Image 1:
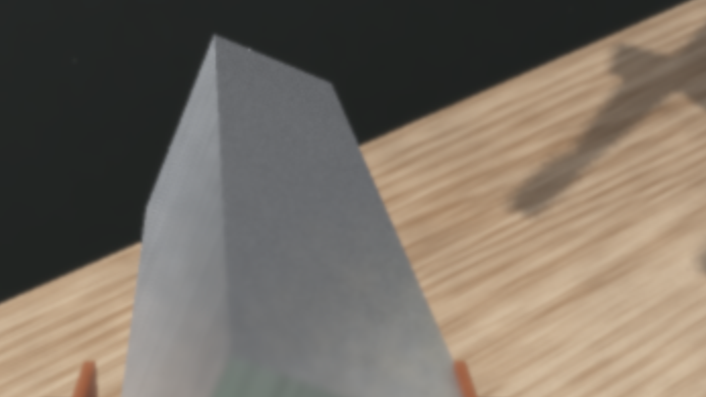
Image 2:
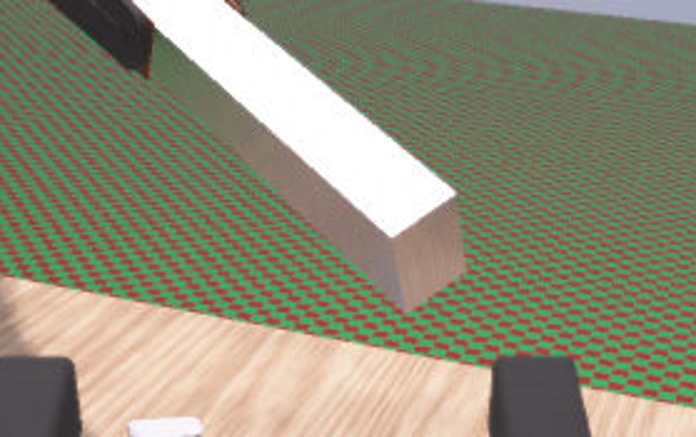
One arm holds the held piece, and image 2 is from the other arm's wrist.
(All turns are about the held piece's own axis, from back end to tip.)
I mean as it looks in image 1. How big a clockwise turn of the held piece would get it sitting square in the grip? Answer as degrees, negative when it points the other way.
-23

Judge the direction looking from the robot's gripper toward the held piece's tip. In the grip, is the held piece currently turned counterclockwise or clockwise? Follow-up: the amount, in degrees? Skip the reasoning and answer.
Clockwise, 23°
